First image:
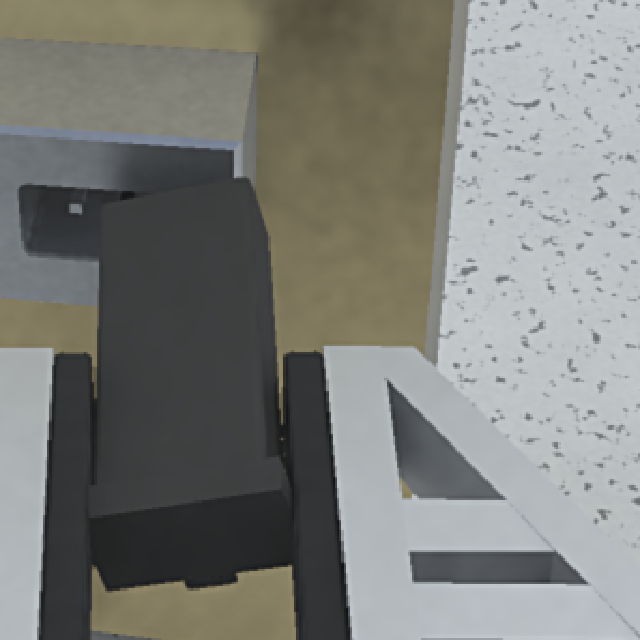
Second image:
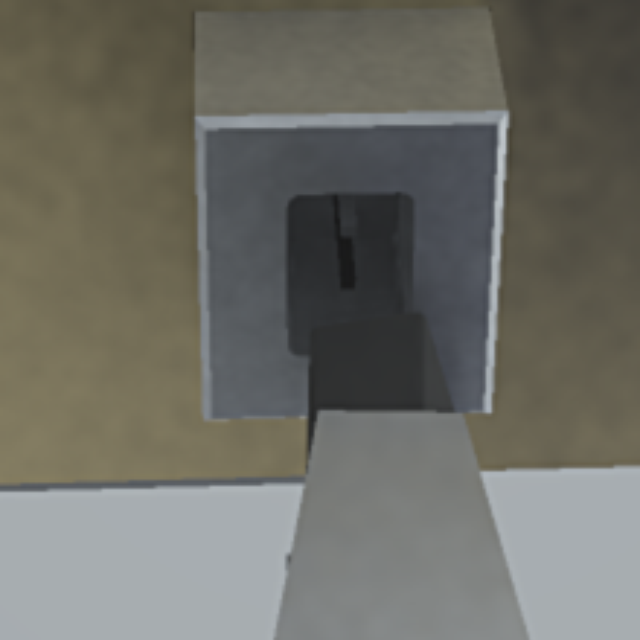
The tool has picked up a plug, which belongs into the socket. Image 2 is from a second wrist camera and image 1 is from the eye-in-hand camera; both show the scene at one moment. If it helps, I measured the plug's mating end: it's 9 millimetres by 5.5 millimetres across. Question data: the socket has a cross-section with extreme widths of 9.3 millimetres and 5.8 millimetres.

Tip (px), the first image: (184, 220)
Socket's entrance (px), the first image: (95, 226)
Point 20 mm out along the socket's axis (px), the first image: (34, 470)
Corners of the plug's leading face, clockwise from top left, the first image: (98, 201), (248, 171), (270, 238), (124, 266)
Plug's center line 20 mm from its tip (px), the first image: (190, 489)
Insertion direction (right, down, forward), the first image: [0.22, -0.59, 0.78]
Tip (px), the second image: (386, 380)
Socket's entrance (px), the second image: (350, 276)
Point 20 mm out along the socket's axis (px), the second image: (376, 575)
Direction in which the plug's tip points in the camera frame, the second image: [0.00, -0.68, 0.73]
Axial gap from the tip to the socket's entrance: 1 mm
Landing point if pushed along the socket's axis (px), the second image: (385, 369)
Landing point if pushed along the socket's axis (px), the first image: (186, 210)
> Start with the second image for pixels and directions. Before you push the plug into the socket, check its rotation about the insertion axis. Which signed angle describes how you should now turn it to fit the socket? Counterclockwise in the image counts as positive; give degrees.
-14°
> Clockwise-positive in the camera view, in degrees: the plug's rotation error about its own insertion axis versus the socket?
-14°
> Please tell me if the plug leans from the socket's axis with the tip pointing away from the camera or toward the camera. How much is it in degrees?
Toward, 8°
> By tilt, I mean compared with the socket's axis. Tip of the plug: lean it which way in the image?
Left
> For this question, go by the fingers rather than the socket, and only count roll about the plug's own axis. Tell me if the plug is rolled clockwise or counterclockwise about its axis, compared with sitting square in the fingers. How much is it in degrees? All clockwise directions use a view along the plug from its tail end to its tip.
Counterclockwise, 14°
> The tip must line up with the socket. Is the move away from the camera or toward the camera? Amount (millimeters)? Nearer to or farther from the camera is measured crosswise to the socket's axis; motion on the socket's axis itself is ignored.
Toward, 6 mm
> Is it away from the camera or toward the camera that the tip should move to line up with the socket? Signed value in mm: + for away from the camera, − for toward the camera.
-6
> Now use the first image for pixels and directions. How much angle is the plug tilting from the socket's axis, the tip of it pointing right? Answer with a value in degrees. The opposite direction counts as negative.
-8
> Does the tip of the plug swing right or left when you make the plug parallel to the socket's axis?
Right
